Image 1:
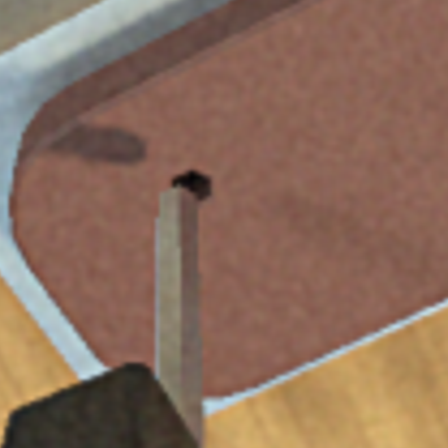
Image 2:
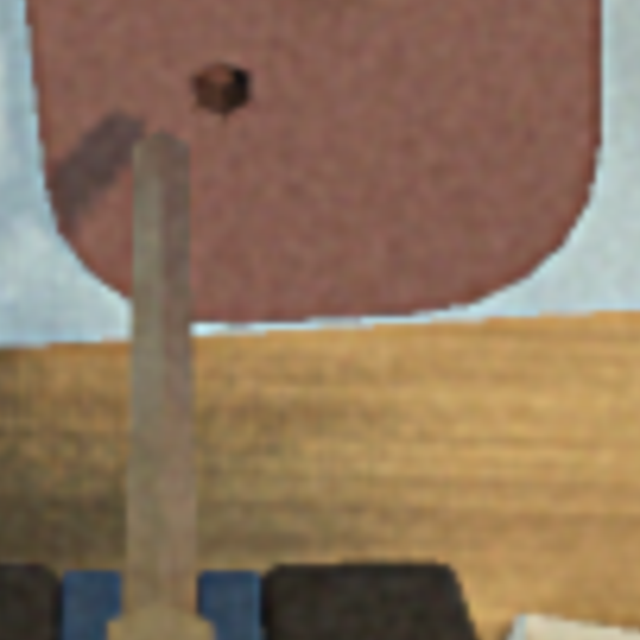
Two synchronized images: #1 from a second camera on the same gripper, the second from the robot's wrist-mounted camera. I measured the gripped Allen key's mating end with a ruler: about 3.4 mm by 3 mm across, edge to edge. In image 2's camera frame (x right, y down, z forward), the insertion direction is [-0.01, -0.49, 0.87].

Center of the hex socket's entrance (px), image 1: (191, 190)
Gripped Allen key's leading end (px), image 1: (177, 202)
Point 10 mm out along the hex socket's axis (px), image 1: (193, 253)
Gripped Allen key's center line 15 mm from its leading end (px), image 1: (178, 308)
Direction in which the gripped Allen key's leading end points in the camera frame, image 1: [-0.01, -0.49, 0.87]
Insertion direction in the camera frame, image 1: [-0.01, -0.49, 0.87]
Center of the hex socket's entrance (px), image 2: (222, 92)
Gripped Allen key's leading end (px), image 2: (161, 155)
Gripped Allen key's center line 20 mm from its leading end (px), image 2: (161, 372)
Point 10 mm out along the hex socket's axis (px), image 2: (226, 185)
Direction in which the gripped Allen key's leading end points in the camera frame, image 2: [-0.01, -0.49, 0.87]
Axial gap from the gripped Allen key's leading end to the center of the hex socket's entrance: 7.3 mm
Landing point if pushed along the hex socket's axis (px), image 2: (161, 88)
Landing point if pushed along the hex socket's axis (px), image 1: (176, 157)
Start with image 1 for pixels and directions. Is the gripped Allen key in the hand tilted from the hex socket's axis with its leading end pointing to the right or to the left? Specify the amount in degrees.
0 degrees
